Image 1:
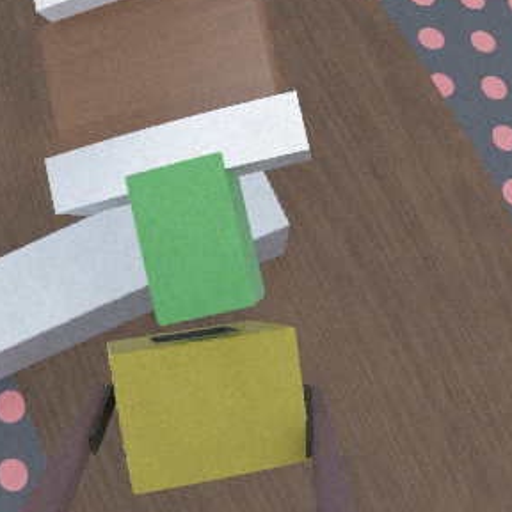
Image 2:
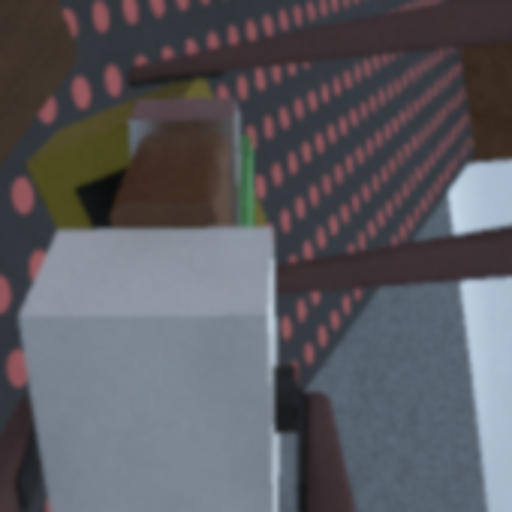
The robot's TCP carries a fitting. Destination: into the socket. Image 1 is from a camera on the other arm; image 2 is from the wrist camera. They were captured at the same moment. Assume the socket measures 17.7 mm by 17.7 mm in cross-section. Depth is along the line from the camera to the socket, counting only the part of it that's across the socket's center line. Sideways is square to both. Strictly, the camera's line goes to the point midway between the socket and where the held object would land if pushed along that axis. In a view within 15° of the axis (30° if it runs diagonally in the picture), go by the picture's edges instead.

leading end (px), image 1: x=215, y=310

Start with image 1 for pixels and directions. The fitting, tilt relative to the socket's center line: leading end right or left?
right

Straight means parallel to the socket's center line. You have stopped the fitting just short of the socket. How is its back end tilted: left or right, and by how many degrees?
Left, 5°
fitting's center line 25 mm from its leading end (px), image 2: x=194, y=235
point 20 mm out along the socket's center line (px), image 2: x=110, y=249
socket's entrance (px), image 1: x=193, y=334
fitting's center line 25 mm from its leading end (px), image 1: x=185, y=179

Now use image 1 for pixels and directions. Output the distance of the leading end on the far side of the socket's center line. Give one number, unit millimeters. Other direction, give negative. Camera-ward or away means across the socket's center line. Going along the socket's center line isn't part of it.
-17

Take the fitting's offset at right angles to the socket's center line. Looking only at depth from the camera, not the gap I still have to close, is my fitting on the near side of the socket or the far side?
It's on the near side.
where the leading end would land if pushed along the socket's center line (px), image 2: x=209, y=170

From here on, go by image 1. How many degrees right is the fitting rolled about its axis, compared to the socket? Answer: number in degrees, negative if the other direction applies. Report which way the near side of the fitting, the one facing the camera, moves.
-21

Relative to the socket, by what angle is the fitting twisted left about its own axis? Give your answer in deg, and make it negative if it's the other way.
21
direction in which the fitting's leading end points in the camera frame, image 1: [0.22, 0.97, 0.11]
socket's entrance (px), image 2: x=132, y=212
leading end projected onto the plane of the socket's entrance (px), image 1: x=219, y=337
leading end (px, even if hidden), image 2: x=206, y=178

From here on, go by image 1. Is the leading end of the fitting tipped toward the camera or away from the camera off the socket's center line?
away

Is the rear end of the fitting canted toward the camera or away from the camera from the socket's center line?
toward
